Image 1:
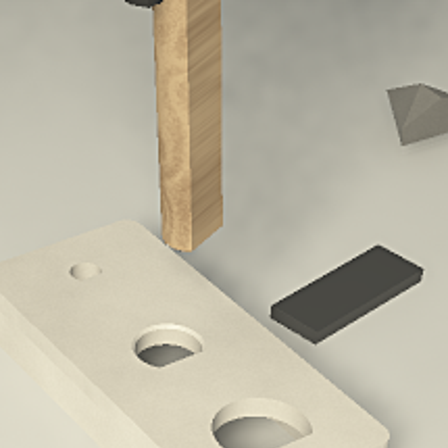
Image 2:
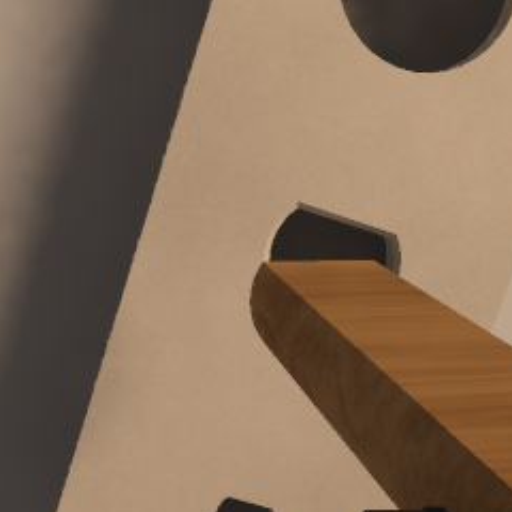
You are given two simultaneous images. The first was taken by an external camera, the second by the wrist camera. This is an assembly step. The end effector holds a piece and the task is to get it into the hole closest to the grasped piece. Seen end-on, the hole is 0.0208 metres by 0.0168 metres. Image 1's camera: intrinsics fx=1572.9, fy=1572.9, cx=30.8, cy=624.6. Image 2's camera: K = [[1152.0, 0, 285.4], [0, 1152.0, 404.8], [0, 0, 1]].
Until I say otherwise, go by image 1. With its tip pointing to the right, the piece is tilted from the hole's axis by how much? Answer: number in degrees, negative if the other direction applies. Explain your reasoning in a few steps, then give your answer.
Tip at (193, 234)
50 mm back along its center line: (189, 78)
If it were straight, that would be at (207, 73)
The difference has a component of 17.1 px to the left
At about 3.73 px/mm, that's 17.1 / 3.73 = 4.6 mm
Its tail end leans asin(4.6 / 50) = 5° that way, so its tip points to the right
Answer: 5
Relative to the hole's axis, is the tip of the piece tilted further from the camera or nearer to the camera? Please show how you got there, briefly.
Tip at (193, 234)
50 mm back along its center line: (189, 78)
If it were straight, that would be at (207, 73)
The difference has a component of 5.1 px nearer to the camera
At about 1.8 px/mm, that's 5.1 / 1.8 = 2.8 mm
Its tail end leans asin(2.8 / 50) = 3° that way, so its tip points further from the camera
Answer: Further
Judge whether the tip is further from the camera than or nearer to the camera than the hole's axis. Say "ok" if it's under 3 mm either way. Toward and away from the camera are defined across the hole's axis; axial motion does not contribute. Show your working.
Image 1: tip at (193, 234), hole at (169, 346)
Image 2: tip at (315, 298), hole at (332, 261)
Let g be the gap along the axis, d the offset away from image 1's camera, and s the offset to the right in image 1
s ≈ 4.4 mm
In image 1 it looks 32.4 mm out along the axis: 0.81 g + 0.59 d = 32.4
In image 2 it looks 5.1 mm across the axis (down is positive): 0.96 d - 0.27 s = 5.1
Solving: g = 35.2 mm, d = 6.6 mm
Answer: Further
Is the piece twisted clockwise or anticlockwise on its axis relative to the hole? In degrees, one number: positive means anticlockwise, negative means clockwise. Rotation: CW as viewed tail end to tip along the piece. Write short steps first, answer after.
Across its tip, its midline runs from (175, 227) to (210, 241)
Matched to the hole, that would run from (180, 224) to (205, 245)
So it's rolled about 18° anticlockwise
Answer: 18
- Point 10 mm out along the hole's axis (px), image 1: (171, 319)
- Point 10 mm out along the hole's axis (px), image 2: (342, 270)
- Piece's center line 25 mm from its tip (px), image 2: (368, 344)
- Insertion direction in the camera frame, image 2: [-0.12, -0.26, 0.96]
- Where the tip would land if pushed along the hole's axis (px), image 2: (284, 262)
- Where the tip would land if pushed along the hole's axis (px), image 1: (184, 334)
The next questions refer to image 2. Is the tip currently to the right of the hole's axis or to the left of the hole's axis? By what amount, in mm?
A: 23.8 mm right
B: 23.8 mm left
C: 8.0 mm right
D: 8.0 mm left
D
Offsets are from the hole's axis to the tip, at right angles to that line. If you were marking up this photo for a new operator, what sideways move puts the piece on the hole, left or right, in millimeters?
Right, 8.0 mm
